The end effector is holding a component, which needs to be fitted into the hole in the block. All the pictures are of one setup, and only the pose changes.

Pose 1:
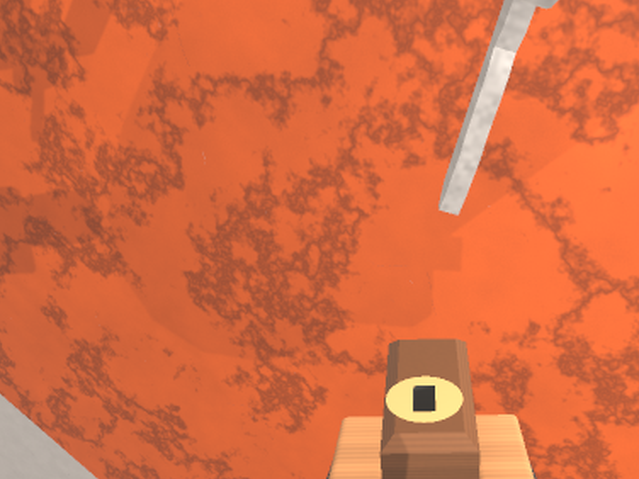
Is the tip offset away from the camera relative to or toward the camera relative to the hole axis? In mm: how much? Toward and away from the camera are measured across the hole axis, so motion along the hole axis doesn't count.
2.6 mm away
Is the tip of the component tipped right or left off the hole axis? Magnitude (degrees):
18° left
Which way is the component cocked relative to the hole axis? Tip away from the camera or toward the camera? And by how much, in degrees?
2° away
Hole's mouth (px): x=424, y=398

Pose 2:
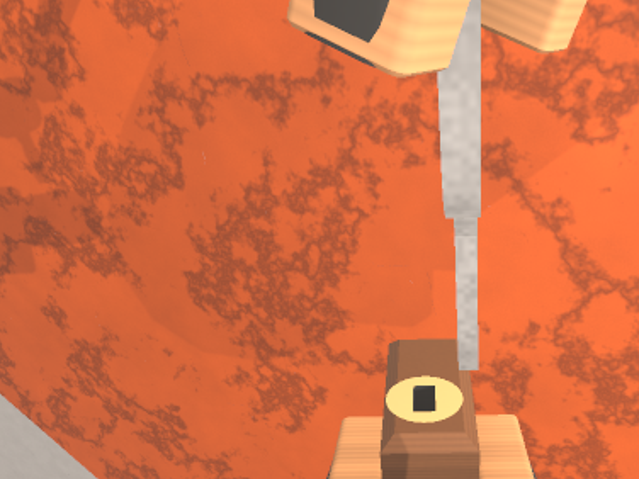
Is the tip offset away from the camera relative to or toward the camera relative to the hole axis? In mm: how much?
4.1 mm toward
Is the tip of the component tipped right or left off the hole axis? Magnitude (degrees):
2° right
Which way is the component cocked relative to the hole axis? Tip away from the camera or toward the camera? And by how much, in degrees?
6° away
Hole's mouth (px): x=424, y=398

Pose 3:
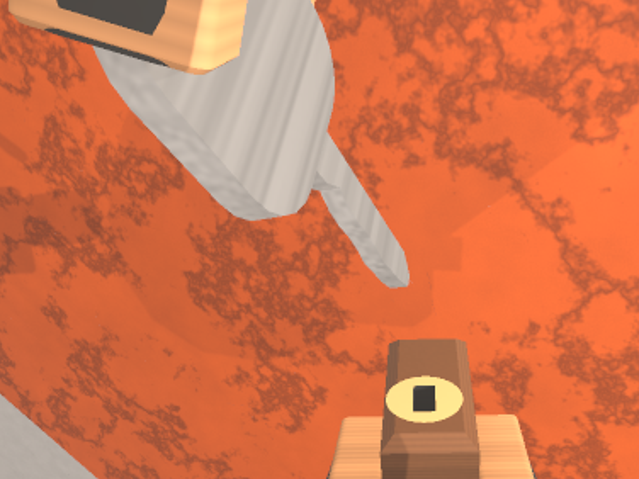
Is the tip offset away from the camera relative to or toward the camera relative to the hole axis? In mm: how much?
1.2 mm away
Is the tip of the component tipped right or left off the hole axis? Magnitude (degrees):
20° right
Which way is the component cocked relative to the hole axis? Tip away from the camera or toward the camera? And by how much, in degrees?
29° away
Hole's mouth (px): x=424, y=398

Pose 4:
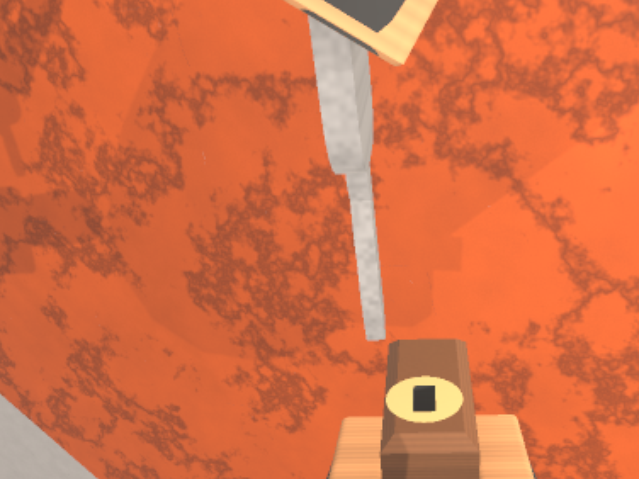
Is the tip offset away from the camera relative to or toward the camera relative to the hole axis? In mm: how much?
0.4 mm away
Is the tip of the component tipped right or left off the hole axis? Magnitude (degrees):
2° right
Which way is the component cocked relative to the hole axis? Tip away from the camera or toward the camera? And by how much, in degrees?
1° away
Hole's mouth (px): x=424, y=398

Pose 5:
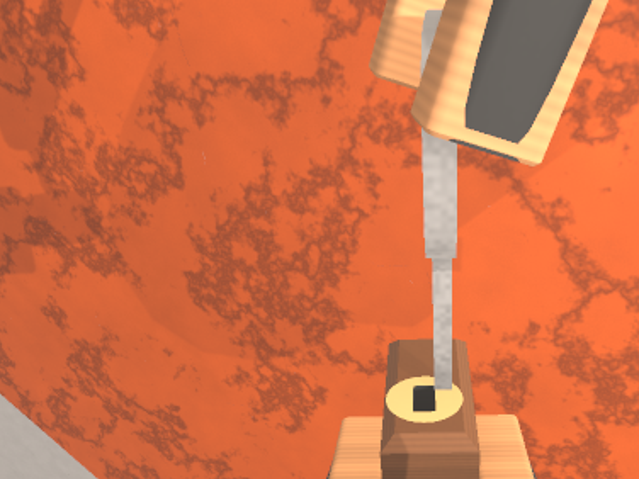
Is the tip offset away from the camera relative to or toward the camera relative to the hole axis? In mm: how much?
3.0 mm away
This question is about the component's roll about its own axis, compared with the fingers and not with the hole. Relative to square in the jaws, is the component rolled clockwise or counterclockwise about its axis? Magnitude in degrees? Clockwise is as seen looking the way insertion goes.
13° clockwise
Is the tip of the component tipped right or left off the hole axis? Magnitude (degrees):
0°
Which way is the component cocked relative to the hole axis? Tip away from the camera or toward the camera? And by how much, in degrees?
4° away
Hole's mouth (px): x=424, y=398

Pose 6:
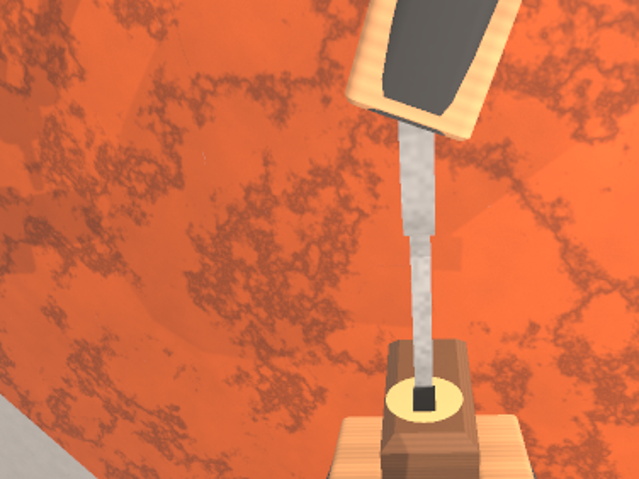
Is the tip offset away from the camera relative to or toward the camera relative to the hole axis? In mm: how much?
0.0 mm
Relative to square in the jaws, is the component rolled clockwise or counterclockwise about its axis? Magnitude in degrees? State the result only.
0°
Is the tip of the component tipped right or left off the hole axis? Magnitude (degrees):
0°
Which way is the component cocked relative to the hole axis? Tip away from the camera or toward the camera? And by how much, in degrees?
0°
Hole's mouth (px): x=424, y=398

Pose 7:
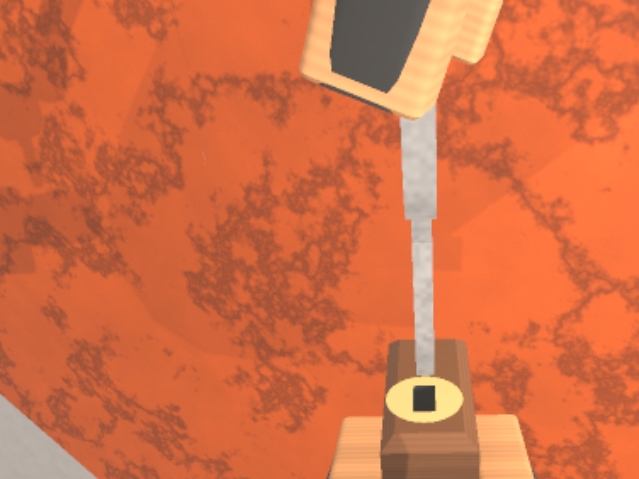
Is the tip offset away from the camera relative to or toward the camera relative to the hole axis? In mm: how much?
0.1 mm away
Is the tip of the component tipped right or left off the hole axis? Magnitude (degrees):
0°
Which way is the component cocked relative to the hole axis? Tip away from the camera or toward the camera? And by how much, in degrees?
0°
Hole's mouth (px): x=424, y=398

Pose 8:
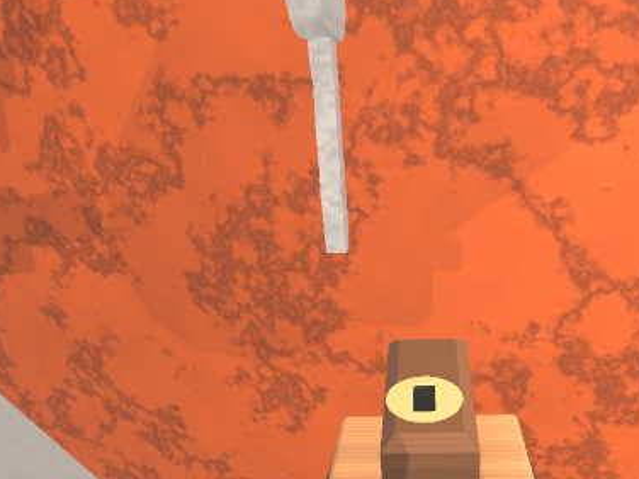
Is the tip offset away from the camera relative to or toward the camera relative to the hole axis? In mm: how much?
1.4 mm away
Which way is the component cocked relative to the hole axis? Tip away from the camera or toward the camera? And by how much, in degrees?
9° toward
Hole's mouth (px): x=424, y=398
